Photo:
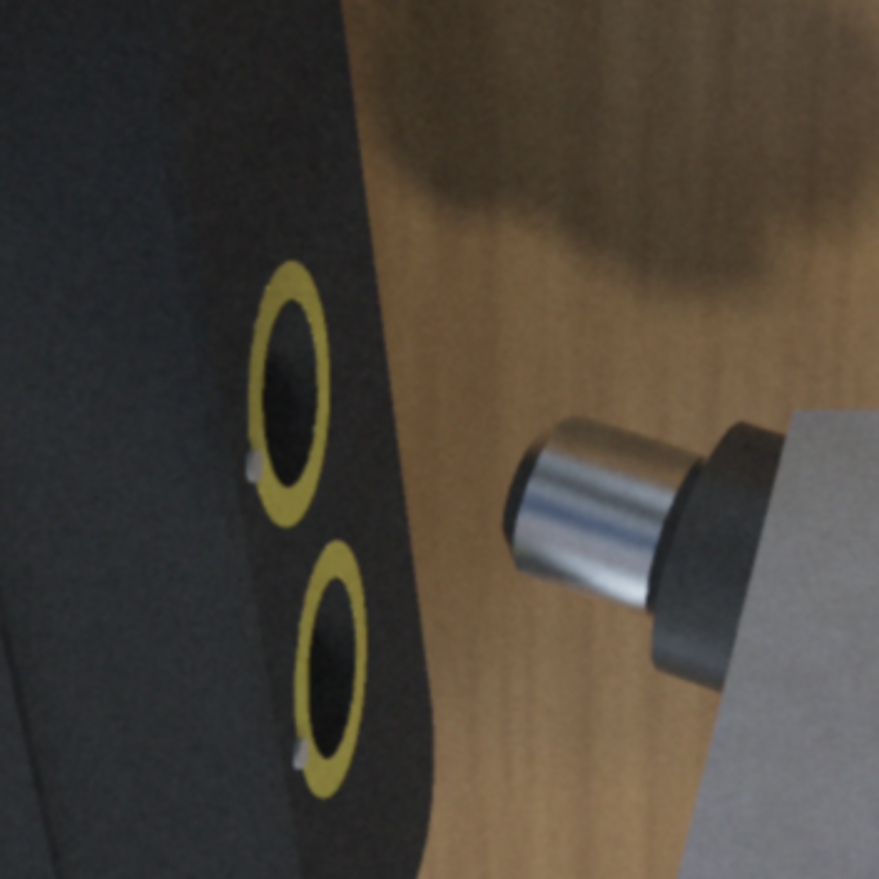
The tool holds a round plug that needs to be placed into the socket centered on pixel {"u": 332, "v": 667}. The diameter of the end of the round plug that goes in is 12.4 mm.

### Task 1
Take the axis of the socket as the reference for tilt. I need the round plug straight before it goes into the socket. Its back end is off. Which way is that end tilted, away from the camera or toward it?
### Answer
Toward the camera.
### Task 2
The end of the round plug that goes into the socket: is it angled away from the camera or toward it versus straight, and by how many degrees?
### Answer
Away from the camera, 8°
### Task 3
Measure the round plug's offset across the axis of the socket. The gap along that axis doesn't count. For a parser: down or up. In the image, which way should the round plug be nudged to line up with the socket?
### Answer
down
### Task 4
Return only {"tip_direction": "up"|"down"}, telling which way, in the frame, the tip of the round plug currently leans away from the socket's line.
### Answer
{"tip_direction": "up"}
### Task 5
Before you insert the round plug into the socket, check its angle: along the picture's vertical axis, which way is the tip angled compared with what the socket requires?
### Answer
Up
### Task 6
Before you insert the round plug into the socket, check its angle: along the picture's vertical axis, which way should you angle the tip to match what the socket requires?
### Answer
Down
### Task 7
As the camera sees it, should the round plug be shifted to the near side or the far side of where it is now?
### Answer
the near side
